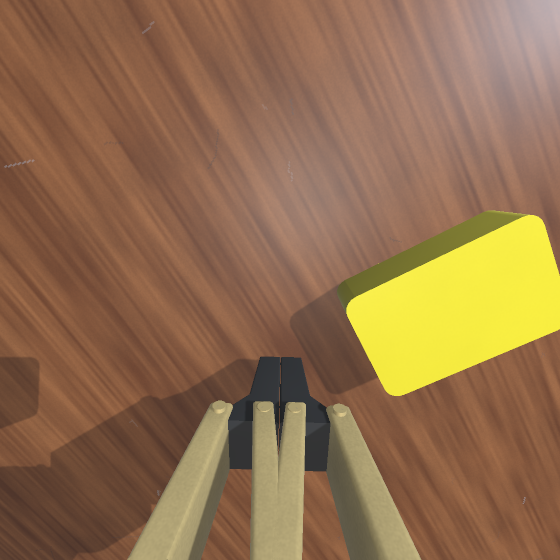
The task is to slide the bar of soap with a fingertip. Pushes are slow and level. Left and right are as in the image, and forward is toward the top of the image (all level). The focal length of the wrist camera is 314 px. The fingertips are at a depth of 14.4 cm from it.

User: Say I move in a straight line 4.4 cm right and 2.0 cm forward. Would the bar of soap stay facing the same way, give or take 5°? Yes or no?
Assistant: Yes

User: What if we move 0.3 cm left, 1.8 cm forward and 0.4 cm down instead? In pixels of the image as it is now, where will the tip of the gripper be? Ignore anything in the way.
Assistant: [274, 336]
